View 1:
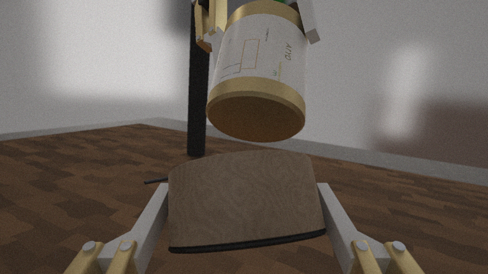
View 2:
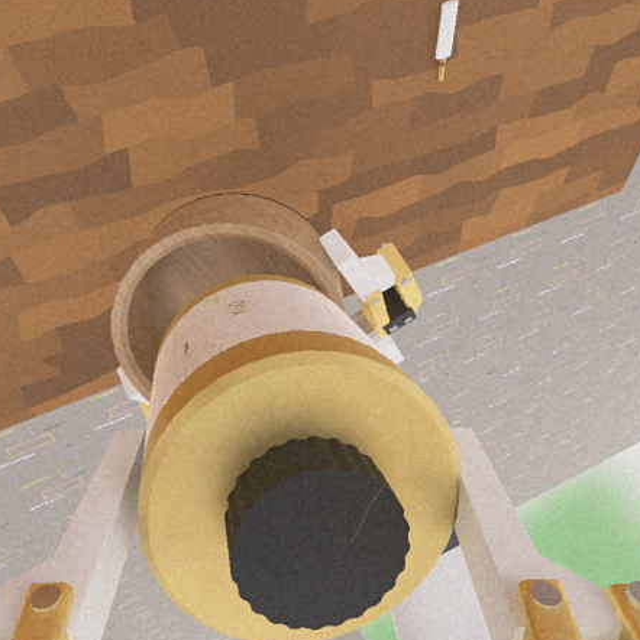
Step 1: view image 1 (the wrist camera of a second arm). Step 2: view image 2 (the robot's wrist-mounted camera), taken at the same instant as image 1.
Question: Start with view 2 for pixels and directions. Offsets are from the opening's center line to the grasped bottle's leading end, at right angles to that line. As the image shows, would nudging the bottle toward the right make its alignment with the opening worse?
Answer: Yes

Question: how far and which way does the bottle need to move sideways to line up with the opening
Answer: 11.5 mm left

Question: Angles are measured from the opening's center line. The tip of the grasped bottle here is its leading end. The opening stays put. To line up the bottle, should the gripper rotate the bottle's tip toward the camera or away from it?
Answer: Rotate the tip 13° toward the camera.

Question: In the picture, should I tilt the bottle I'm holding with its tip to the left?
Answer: No

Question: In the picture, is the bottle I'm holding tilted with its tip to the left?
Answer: Yes

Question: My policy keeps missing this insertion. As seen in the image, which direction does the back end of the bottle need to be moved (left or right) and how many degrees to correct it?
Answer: Left, 8 degrees

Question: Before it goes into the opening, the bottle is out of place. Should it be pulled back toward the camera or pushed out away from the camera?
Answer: Pushed out

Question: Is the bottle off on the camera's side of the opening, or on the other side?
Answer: the camera's side
